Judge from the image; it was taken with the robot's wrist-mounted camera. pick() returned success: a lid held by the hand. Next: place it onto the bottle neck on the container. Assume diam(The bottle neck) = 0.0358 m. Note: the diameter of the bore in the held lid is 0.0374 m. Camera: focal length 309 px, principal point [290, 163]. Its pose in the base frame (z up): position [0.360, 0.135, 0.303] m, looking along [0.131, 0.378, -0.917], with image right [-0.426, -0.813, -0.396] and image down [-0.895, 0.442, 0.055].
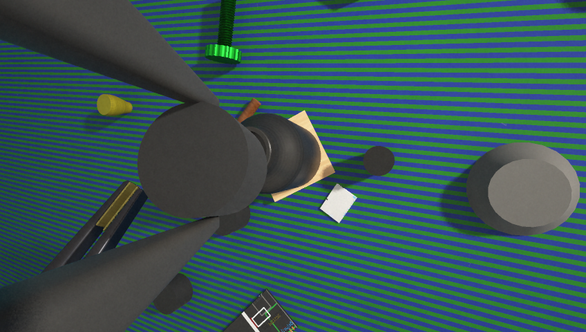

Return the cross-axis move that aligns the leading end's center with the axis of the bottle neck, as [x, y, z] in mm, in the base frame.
[21.2, 16.7, 2.5]
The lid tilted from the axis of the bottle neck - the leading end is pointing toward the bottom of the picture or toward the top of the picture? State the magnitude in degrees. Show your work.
Leading end at [221, 168]
20 mm back along its center line: [202, 161]
If it were straight, that would be at [195, 168]
The difference has a component of 6.9 px toward the top of the picture
At about 2.72 px/mm, that's 6.9 / 2.72 = 2.5 mm
Its tail end leans asin(2.5 / 20) = 7° that way, so its leading end points toward the bottom of the picture
Final answer: down, 7°
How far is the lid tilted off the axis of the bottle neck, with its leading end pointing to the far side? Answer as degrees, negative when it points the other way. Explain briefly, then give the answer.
If it were straight, the lid would be seen about 28° from end-on
It's seen about 22° from end-on
Its tail end leans 28 - 22 = 6° to the near side, so its leading end points to the far side
Final answer: +6
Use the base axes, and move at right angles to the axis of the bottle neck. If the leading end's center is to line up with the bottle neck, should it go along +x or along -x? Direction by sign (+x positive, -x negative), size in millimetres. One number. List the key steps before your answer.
Move toward the bottom of the picture ≈ -9.8 mm, along [-0.86, 0.50, 0.07]
Move to the far side ≈ 25.3 mm, along [0.50, 0.85, 0.13]
x: -9.8 × -0.86 + 25.3 × 0.5 = 21.1 mm
Final answer: +21.1
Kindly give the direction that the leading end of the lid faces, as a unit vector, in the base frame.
[-0.05, 0.31, -0.95]
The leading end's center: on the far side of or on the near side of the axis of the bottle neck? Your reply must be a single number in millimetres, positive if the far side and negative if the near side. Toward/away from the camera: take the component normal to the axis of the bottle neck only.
-25.3
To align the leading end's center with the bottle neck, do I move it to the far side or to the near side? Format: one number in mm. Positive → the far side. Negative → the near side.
+25.3
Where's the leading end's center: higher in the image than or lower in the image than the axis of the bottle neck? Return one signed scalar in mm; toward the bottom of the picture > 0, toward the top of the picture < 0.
+9.8
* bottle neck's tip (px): [246, 151]
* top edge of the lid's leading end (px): [226, 122]
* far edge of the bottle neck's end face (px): [225, 150]
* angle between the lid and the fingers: 8°
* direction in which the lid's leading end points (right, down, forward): [0.15, 0.13, 0.98]
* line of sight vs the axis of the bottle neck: 24°
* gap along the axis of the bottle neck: 82.1 mm
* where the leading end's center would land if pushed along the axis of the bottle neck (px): [279, 167]
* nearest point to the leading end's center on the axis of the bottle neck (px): [173, 142]
